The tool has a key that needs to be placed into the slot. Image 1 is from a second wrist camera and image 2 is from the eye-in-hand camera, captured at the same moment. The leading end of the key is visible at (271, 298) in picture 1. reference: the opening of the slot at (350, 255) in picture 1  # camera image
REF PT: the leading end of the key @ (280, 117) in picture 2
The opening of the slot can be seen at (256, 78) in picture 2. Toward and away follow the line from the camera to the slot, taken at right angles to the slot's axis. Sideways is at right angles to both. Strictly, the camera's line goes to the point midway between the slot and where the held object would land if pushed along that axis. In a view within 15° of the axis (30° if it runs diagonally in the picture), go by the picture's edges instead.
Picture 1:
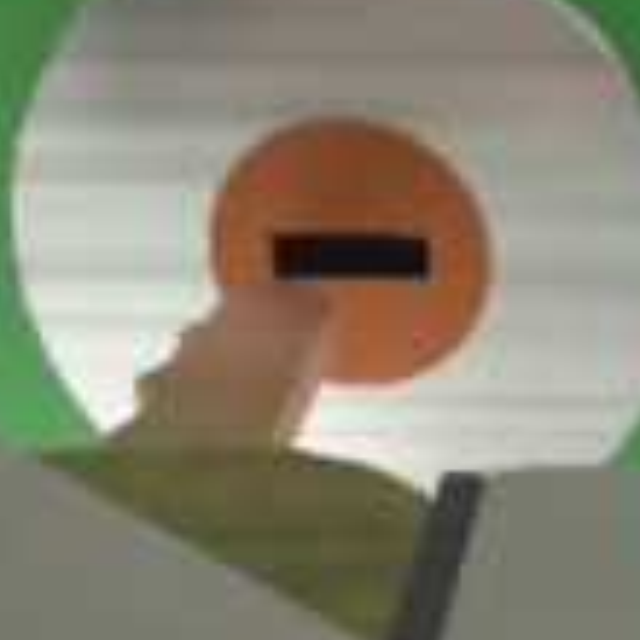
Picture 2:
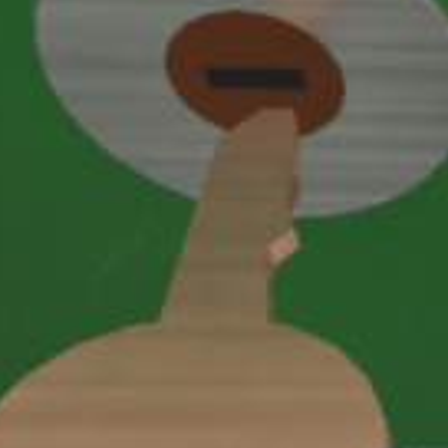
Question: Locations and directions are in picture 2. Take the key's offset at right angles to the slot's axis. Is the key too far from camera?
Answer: No
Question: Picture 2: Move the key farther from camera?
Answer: Yes
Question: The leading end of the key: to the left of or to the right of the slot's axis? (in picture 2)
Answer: Right
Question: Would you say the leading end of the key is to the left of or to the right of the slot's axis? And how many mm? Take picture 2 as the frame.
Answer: Right, 2.4 mm
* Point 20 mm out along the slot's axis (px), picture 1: (265, 428)
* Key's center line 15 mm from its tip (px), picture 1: (197, 433)
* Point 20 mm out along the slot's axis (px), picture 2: (190, 288)
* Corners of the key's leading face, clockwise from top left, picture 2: (262, 108), (292, 108), (297, 127), (268, 127)
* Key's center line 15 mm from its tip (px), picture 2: (233, 280)
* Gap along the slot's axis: 4.5 mm
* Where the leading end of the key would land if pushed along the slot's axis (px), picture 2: (292, 74)
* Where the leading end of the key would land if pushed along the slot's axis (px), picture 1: (290, 263)
